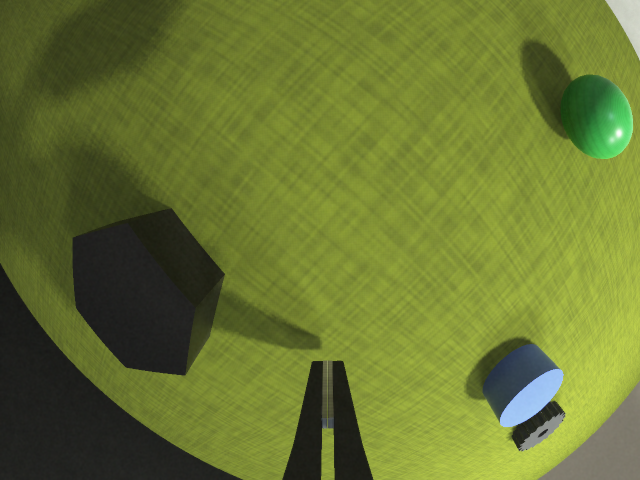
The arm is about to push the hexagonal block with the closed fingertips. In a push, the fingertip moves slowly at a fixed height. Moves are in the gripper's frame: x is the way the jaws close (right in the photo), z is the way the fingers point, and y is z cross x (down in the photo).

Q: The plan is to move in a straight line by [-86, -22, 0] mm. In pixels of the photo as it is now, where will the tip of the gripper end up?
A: [153, 316]

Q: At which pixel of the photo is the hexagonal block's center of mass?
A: [142, 293]

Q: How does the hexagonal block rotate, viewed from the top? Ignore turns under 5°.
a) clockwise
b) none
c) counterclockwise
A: a
